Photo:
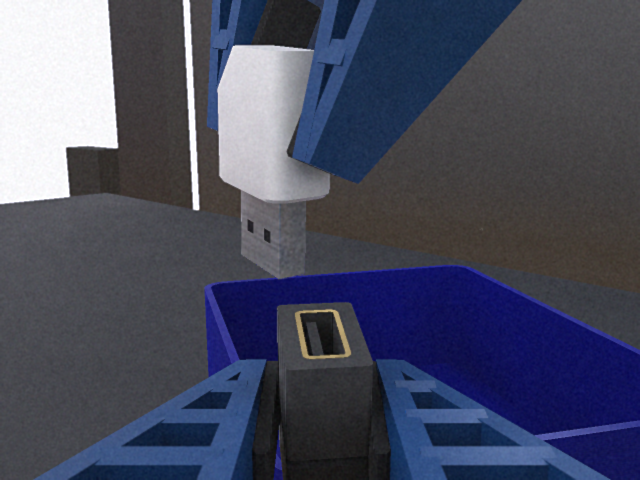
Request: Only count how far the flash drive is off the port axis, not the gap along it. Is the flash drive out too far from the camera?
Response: Yes
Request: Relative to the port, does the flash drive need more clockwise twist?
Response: Yes.
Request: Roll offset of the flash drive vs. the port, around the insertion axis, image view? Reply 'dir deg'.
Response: ccw 25.7
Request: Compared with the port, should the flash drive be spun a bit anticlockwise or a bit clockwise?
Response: clockwise
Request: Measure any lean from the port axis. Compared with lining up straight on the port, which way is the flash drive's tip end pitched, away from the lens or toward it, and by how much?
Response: Toward the lens, 1.5°
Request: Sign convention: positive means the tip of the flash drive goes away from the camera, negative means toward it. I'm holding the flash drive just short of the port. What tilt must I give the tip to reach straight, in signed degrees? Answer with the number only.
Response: 1.5
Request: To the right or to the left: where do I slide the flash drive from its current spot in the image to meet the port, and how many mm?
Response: To the right, 6.8 mm
